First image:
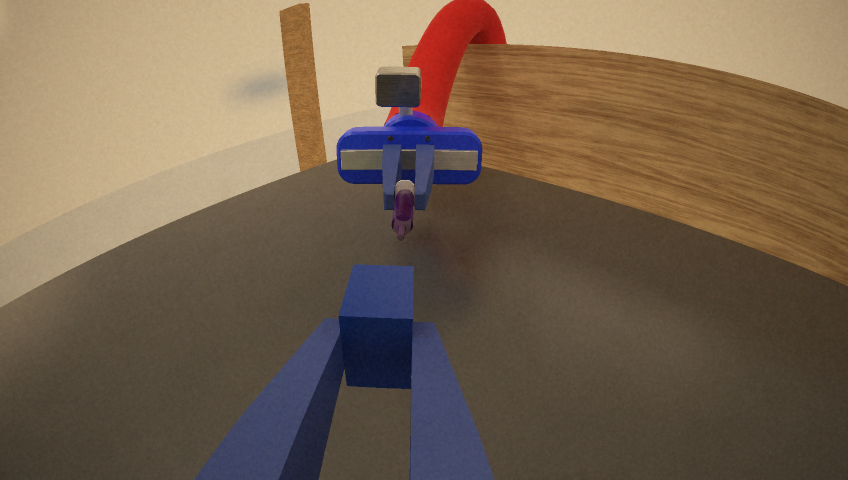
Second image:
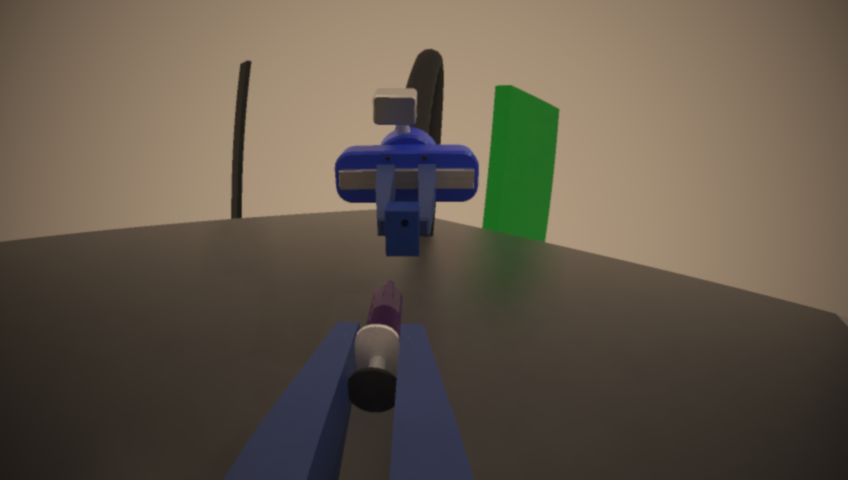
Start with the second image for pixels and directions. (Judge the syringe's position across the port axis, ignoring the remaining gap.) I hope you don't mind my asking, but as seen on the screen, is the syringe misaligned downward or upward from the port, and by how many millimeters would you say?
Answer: Downward, 13 mm
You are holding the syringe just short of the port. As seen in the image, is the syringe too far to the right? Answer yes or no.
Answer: No
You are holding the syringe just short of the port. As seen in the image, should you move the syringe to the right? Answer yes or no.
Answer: Yes
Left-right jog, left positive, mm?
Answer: -5 mm
